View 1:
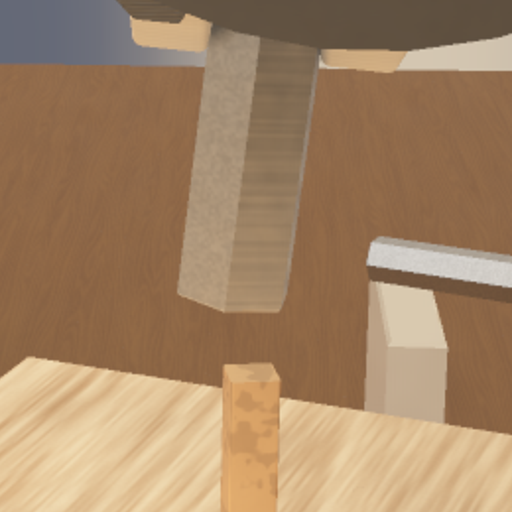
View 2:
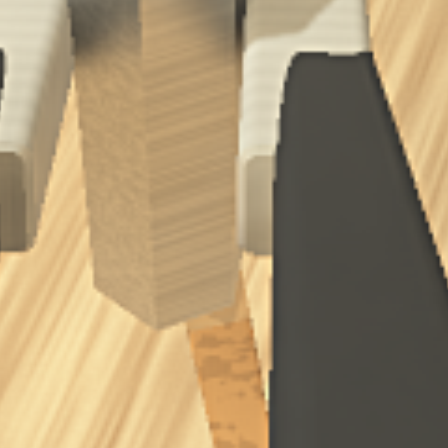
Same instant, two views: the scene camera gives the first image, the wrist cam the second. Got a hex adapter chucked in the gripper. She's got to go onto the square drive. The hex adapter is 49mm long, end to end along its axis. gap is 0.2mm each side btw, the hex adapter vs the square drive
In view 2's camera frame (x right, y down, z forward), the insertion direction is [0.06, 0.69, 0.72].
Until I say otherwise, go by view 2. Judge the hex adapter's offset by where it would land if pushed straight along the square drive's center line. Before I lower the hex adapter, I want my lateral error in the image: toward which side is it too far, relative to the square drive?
The left.

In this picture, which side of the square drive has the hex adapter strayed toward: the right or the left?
It has strayed toward the left.

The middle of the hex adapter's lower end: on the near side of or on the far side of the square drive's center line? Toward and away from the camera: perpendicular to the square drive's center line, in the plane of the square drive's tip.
Near side

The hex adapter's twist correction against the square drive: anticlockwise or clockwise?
The twist correction is clockwise.

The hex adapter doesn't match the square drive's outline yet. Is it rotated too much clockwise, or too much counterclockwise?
It's rotated too much counterclockwise.
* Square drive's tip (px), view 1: (251,372)
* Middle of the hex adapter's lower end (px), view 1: (232,294)
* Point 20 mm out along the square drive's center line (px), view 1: (255,222)
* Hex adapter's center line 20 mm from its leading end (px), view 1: (252,139)
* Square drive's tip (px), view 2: (214,297)
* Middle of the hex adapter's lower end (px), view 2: (171,264)
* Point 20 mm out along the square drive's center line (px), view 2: (190,181)
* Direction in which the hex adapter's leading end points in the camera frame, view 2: [-0.05, 0.69, 0.72]
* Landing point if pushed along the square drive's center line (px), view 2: (186,328)
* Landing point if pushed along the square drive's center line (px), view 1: (230,381)

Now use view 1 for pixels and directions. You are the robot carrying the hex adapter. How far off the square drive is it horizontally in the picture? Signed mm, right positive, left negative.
-2.6 mm

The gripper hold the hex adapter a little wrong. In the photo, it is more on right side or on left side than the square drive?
Left side
